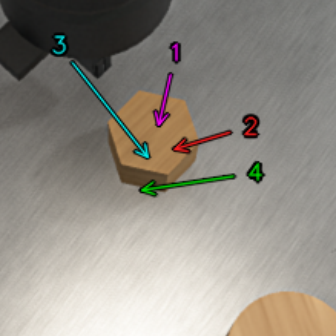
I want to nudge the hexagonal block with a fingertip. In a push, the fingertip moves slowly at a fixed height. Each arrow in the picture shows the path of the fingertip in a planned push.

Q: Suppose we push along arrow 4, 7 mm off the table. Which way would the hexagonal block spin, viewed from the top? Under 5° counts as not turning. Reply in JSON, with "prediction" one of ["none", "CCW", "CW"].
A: {"prediction": "CW"}

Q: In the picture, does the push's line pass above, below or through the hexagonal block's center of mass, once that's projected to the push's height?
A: Below it

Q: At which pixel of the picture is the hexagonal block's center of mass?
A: (152, 142)

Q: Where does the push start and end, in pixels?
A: From (233, 176) to (142, 190)
